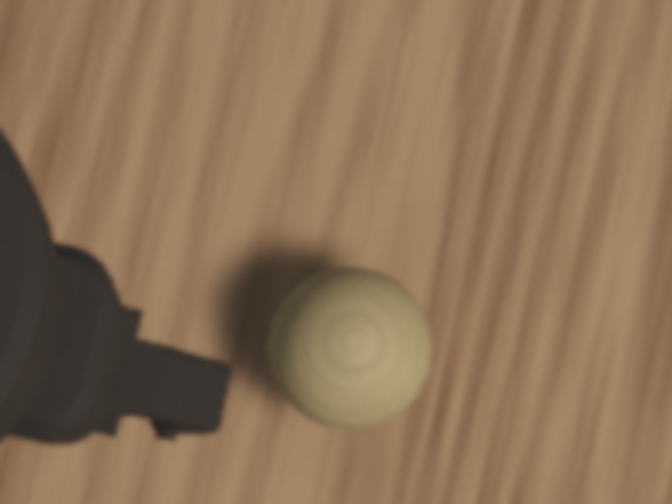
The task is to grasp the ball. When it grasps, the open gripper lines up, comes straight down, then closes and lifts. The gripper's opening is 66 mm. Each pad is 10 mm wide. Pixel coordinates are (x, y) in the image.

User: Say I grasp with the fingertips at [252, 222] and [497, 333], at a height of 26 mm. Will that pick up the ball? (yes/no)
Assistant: no
